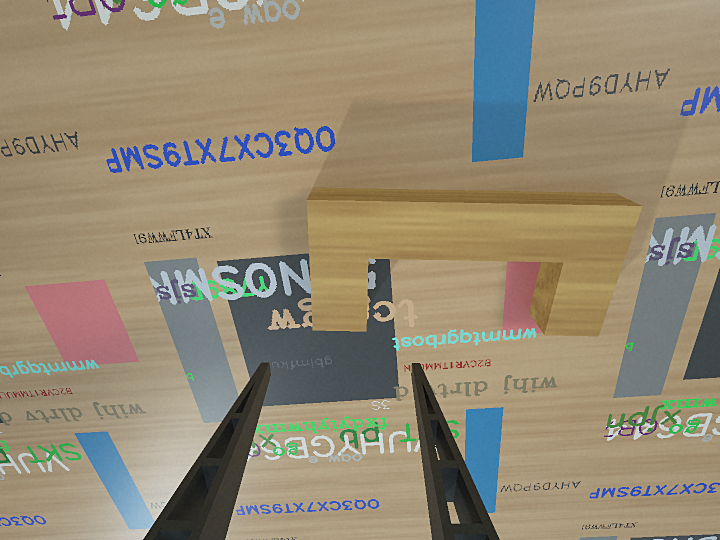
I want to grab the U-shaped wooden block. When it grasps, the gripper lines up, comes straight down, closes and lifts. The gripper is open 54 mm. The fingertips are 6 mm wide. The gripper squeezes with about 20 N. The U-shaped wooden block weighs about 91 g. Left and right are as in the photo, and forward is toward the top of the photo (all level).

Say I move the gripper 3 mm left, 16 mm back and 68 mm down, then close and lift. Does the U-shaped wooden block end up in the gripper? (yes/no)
yes

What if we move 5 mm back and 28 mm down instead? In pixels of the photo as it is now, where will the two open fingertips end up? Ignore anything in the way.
(284, 335) and (404, 335)

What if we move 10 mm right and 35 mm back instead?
(301, 433) and (429, 434)
